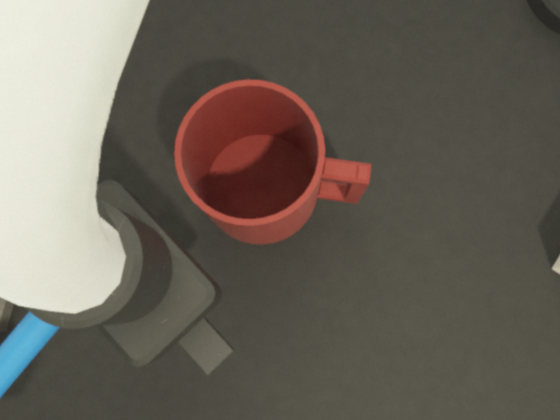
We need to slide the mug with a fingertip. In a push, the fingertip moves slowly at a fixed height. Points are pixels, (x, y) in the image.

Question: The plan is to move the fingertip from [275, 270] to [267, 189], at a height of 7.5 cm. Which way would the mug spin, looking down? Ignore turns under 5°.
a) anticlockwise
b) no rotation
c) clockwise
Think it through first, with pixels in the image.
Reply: In the image, it goes mostly up.
The center of mass is at [265, 175]. Projected to the push's height, it's at [263, 164].
The push's line passes through the center of mass.
Pushing up, through the center of mass, slides it with almost no turn.
Answer: b
